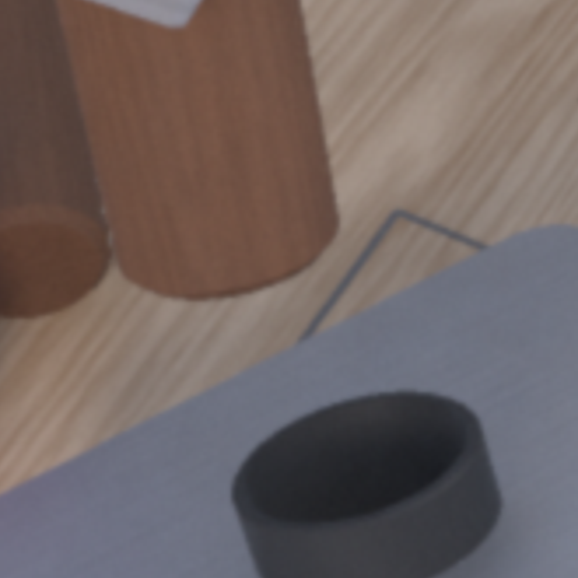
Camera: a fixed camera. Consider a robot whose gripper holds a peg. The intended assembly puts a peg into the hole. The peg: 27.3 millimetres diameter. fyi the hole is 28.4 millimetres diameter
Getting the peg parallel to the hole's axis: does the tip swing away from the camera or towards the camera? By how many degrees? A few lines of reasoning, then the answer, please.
If it were straight, the peg would be seen about 67° from end-on
It's seen about 66° from end-on
Its rear end leans 67 - 66 = 1° towards the camera, so its tip points away from the camera
Answer: towards, 1°

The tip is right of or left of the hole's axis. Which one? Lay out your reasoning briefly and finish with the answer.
Tip at [231, 255], hole at [354, 457]
Gap along the axis ≈ 26.7 mm
Pushed straight in, it lands at [291, 441]
Its miss has a component of 55.1 px left
Scale that way ≈ 8.05 px/mm
Offset = 55.1 / 8.05 = 6.8 mm
Answer: left

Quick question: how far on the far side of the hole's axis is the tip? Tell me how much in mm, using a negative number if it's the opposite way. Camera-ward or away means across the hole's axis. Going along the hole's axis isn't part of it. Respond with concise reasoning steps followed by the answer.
Tip at [231, 255], hole at [354, 457]
Gap along the axis ≈ 26.7 mm
Pushed straight in, it lands at [291, 441]
Its miss has a component of 34.7 px away from the camera
Scale that way ≈ 3.79 px/mm
Offset = 34.7 / 3.79 = 9.2 mm
Answer: 9.2

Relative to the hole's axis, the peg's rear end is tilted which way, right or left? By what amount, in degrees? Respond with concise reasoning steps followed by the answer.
Tip at [231, 255]
20 mm back along its center line: [199, 101]
If it were straight, that would be at [181, 104]
The difference has a component of 17.5 px right
At about 8.6 px/mm, that's 17.5 / 8.6 = 2.0 mm
Its rear end leans asin(2.0 / 20) = 6° that way, so its tip points left
Answer: right, 6°
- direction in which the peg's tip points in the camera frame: [0.18, 0.84, 0.51]
